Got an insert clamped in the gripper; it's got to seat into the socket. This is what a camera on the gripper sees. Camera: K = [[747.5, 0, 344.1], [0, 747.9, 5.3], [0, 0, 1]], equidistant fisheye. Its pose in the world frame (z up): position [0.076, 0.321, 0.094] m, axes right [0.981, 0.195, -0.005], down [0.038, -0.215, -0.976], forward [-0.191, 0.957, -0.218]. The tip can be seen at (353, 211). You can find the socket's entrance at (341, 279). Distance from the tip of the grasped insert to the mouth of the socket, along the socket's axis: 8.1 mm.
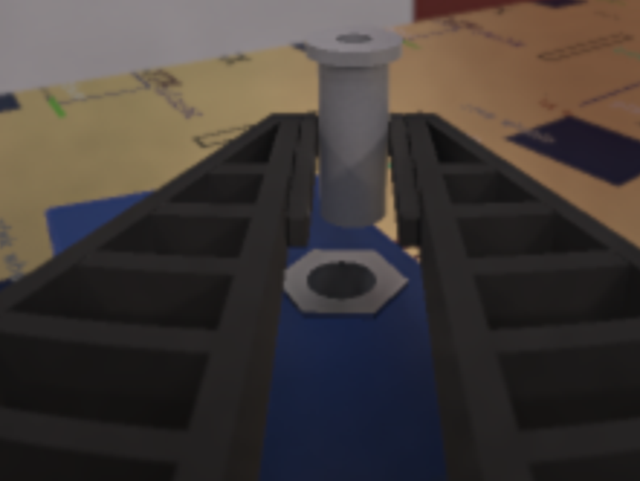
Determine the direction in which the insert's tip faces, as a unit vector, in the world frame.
[0.00, 0.00, -1.00]
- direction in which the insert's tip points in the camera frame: [0.00, 0.98, 0.22]

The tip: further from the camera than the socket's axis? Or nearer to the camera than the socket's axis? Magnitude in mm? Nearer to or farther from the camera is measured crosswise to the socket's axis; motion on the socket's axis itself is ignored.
further, 6.2 mm

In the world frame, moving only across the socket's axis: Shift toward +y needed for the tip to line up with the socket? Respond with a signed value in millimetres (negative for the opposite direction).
-6.4
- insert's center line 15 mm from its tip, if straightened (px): (352, 117)

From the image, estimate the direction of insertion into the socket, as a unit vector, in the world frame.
[0.00, 0.00, -1.00]
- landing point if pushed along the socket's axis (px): (353, 257)

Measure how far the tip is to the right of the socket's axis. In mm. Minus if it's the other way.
+1.7

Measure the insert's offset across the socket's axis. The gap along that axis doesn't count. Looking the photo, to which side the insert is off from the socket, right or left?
Right

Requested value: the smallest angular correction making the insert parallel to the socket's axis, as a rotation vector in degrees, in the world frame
[0, 0, 0]

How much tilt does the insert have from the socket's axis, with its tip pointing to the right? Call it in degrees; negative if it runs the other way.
0
